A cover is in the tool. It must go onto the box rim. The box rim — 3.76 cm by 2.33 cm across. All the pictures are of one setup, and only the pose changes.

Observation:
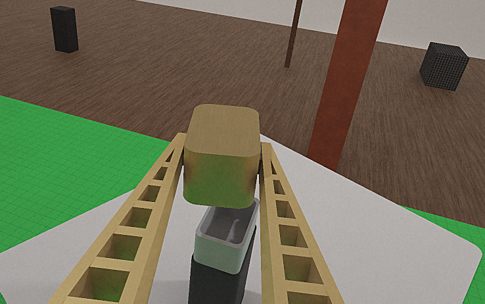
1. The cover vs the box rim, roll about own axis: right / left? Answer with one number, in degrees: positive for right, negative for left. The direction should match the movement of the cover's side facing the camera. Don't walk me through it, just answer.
14
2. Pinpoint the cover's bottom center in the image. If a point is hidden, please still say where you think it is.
(220, 175)
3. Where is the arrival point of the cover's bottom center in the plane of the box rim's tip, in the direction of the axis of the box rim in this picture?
(216, 214)

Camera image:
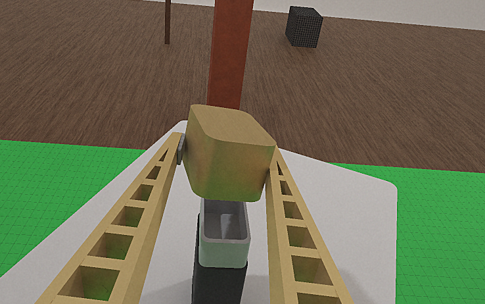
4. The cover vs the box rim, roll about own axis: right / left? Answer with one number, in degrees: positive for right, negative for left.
10
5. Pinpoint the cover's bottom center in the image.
(217, 174)
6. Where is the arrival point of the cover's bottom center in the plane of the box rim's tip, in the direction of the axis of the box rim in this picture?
(212, 218)

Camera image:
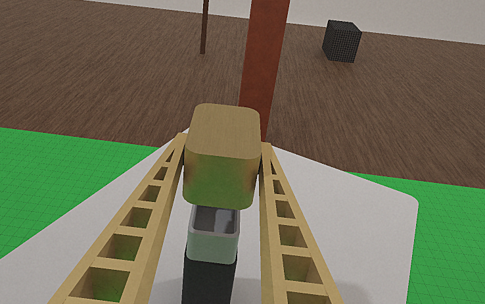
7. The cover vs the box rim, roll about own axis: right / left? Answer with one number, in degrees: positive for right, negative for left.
0
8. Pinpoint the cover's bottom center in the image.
(220, 175)
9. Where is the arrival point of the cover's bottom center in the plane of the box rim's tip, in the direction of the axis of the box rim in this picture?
(216, 207)

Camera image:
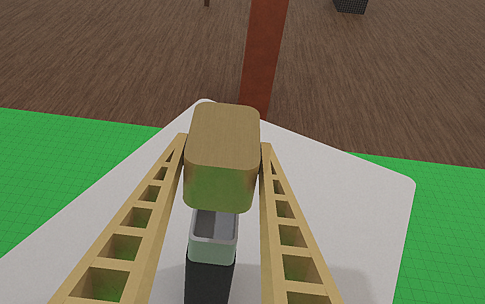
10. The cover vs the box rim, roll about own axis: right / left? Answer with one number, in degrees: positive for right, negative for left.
0
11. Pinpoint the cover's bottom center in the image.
(220, 174)
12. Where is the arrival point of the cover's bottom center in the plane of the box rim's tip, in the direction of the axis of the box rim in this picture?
(215, 211)

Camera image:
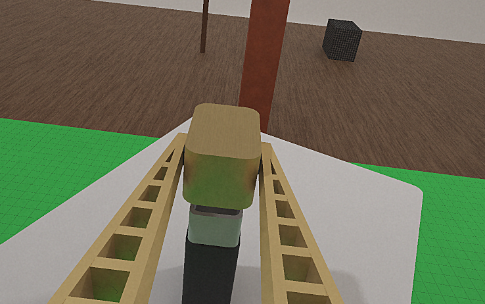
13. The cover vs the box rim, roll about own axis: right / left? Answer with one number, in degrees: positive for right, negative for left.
0
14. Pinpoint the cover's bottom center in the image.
(220, 175)
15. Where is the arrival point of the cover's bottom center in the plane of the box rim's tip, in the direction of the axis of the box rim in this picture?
(218, 189)

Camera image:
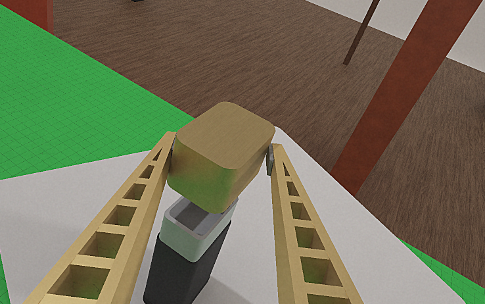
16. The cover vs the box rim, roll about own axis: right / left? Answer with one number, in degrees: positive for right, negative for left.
0
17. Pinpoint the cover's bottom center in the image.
(215, 174)
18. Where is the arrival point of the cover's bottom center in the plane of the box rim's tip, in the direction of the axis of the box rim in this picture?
(205, 205)

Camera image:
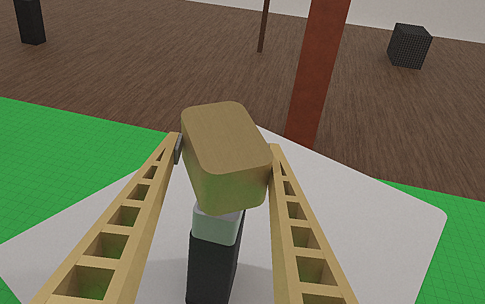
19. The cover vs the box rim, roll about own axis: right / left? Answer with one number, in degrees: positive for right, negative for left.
32
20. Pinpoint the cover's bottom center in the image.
(221, 174)
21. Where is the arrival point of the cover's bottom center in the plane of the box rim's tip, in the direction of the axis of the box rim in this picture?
(217, 211)

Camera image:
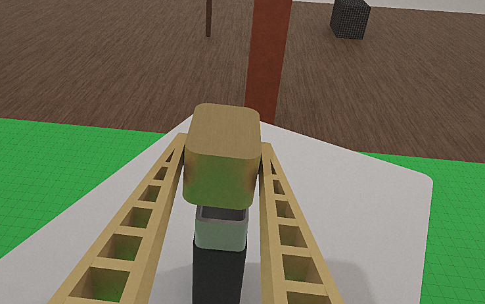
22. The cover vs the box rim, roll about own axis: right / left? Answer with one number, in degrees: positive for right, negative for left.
0
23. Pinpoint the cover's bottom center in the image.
(220, 175)
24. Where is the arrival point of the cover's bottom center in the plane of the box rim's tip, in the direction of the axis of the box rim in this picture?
(218, 192)
